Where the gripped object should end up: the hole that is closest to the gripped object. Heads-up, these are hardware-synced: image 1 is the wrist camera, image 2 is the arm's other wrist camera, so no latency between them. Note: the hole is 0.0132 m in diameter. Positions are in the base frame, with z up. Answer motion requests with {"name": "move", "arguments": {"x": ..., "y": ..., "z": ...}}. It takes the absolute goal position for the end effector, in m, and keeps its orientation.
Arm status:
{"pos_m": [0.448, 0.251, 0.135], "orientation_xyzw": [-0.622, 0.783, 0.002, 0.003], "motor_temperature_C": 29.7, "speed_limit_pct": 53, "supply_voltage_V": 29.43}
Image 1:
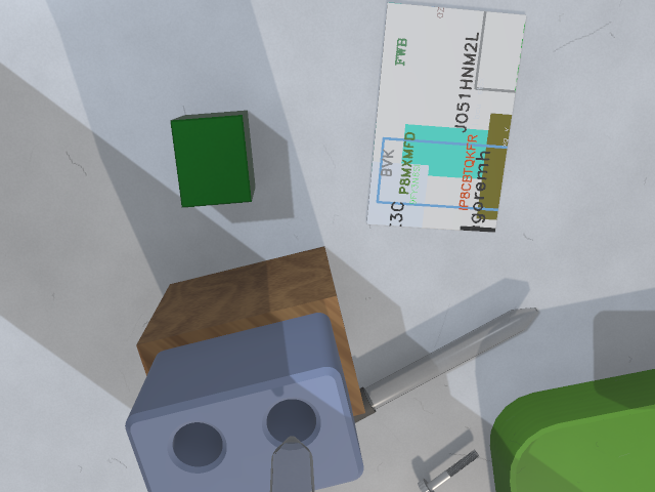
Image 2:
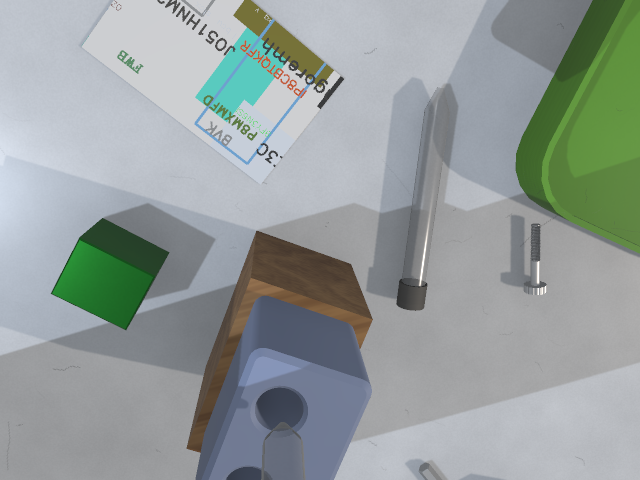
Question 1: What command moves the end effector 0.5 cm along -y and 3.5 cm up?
{"name": "move", "arguments": {"x": 0.448, "y": 0.246, "z": 0.170}}
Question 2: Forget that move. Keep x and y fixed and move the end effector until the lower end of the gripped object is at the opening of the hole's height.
{"name": "move", "arguments": {"x": 0.448, "y": 0.251, "z": 0.129}}
